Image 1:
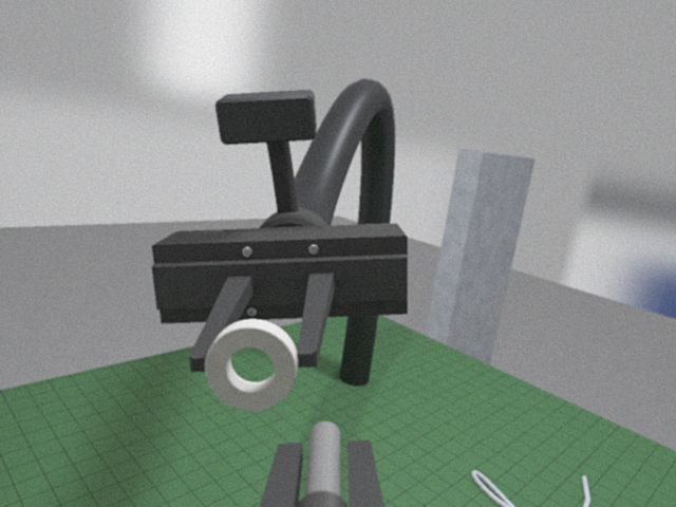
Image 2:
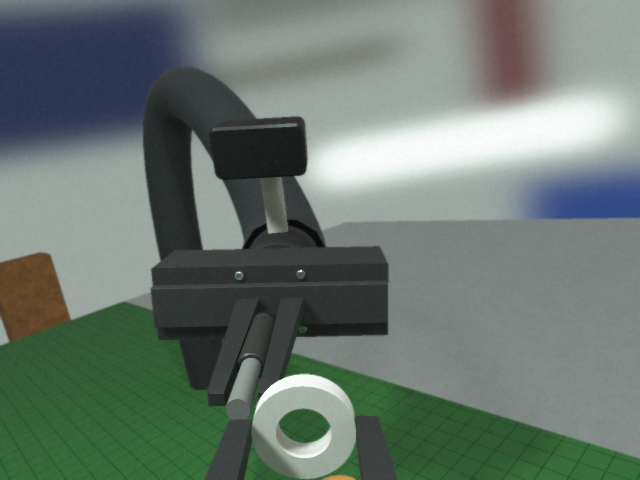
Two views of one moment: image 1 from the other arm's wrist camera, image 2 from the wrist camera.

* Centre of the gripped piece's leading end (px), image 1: (250, 370)
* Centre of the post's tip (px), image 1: (325, 434)
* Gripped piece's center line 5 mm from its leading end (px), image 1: (253, 363)
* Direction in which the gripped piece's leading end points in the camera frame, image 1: [0.00, 0.22, -0.98]
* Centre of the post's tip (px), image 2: (238, 410)
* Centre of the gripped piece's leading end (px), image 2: (304, 419)
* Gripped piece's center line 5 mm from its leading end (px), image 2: (304, 429)
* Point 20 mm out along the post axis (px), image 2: (226, 448)
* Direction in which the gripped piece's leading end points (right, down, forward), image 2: [0.00, -0.22, 0.98]
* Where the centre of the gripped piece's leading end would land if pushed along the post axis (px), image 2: (307, 381)
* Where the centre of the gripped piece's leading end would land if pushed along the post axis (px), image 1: (237, 405)
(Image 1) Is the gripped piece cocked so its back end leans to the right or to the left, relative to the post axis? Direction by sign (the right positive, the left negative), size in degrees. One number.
1
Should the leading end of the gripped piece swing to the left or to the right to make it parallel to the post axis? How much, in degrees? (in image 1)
1° right
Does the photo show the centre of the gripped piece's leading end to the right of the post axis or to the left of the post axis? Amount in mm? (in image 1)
25.8 mm left
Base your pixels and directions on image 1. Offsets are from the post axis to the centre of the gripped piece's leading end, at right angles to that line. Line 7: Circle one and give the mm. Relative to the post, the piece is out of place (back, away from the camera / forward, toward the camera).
Forward, toward the camera, 4.2 mm
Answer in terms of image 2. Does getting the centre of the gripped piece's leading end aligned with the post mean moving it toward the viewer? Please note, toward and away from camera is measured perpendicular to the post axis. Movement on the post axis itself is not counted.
No
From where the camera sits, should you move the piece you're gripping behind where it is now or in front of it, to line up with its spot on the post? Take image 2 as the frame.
Behind
